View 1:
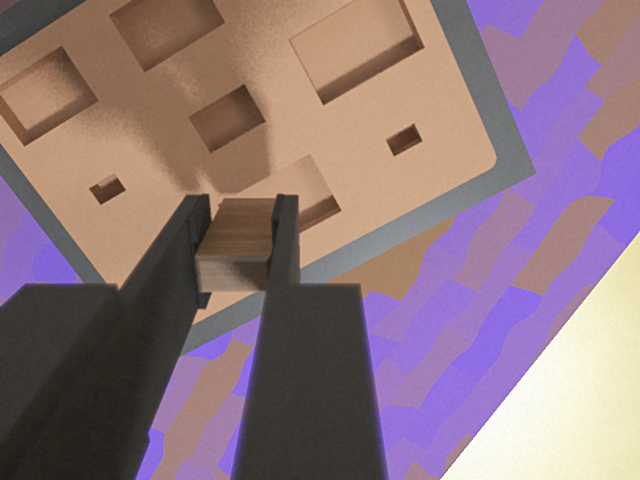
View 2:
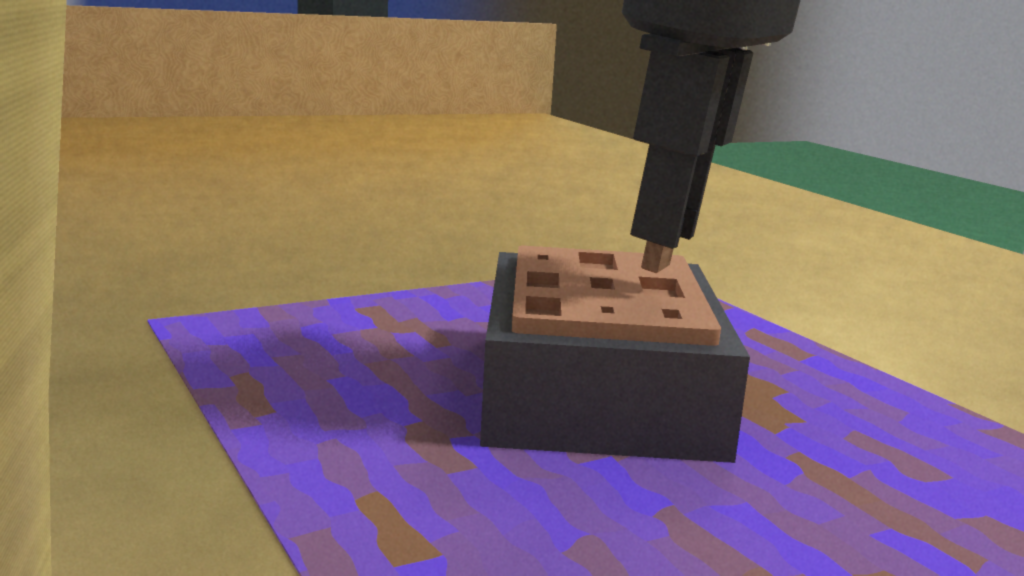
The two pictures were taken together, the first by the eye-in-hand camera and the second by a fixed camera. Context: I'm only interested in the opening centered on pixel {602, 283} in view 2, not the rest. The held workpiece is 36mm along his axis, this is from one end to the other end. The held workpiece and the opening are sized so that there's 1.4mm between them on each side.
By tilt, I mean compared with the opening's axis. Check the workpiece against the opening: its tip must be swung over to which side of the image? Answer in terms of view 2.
Right
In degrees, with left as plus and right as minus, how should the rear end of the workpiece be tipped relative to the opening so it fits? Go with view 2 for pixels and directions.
+6°
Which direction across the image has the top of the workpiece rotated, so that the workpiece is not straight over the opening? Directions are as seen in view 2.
Right
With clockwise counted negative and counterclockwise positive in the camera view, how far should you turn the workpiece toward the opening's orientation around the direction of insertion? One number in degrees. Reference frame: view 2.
+29°
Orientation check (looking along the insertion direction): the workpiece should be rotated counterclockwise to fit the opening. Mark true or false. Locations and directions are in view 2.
True
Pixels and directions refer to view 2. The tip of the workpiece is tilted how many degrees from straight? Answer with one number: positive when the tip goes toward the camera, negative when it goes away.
-4°
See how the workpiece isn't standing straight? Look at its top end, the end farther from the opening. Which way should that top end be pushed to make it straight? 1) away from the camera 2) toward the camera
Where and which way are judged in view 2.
1
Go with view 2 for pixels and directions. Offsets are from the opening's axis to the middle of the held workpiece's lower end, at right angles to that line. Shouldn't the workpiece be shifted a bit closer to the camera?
No
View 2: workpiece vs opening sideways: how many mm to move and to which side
25.9 mm, left
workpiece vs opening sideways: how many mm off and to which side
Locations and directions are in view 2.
25.9 mm, right
